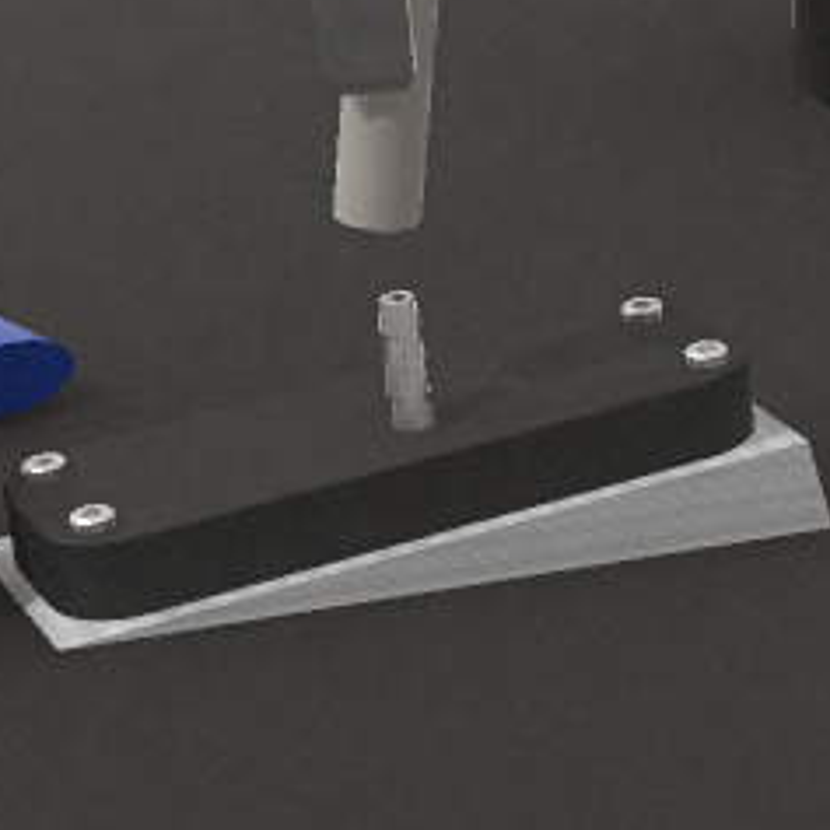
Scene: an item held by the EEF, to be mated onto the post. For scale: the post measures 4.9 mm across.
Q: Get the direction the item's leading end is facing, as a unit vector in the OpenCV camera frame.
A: [-0.08, 0.96, 0.28]
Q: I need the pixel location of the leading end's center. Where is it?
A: (377, 219)
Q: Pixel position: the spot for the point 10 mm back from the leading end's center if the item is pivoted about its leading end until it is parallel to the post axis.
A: (365, 132)
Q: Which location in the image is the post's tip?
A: (396, 297)
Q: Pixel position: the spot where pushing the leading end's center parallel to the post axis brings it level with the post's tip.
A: (386, 289)
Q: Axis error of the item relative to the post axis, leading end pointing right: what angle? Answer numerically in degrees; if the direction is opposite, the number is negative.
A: -11
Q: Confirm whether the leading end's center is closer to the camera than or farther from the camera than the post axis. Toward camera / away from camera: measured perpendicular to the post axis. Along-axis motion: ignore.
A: farther
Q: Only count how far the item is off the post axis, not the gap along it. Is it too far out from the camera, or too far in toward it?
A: Too far out from the camera, 3 mm.
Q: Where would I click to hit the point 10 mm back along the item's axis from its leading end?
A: (383, 131)
